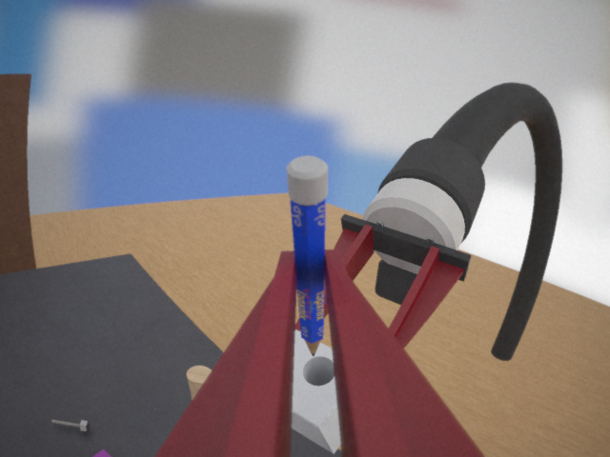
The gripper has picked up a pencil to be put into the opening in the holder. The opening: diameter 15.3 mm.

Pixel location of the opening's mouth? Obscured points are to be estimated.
(319, 370)
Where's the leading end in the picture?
(313, 355)
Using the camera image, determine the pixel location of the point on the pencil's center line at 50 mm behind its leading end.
(310, 280)
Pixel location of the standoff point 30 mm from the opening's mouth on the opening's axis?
(308, 340)
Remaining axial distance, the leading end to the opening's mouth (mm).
17.4 mm
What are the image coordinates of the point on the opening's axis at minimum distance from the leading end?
(313, 354)
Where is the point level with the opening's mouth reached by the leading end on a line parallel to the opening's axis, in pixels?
(318, 371)
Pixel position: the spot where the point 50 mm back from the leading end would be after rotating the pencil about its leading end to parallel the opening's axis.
(288, 282)
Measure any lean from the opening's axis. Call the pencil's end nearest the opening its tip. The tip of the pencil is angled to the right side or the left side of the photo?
It is angled to the left side.
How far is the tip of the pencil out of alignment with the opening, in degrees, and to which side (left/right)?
7 degrees, left
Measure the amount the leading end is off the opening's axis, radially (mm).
0.5 mm
